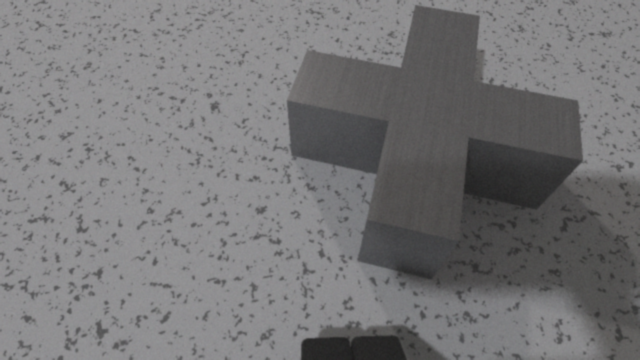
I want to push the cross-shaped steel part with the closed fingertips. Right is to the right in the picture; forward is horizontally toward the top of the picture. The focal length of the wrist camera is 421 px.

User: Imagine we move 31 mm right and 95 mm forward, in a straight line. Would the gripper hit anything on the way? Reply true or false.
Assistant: true
